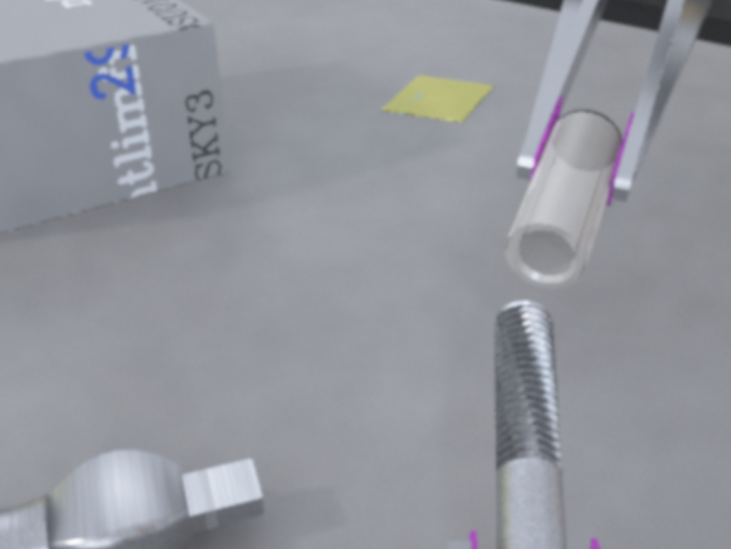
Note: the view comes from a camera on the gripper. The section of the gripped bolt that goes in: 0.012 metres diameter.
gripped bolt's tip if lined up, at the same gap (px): (522, 319)
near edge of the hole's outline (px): (552, 236)
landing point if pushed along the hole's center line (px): (545, 257)
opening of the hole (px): (545, 256)
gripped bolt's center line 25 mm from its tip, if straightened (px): (491, 410)
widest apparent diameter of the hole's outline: 57 px
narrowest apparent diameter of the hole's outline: 43 px
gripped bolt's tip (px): (523, 320)
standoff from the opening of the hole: 21 mm
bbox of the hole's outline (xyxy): [517, 234, 573, 278]
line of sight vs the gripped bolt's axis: 46°
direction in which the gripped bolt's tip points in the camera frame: [0.02, -0.63, 0.78]
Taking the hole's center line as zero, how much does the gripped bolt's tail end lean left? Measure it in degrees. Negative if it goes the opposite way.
-15
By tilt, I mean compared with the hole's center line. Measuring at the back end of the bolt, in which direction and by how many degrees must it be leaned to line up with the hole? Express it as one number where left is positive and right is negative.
+15°
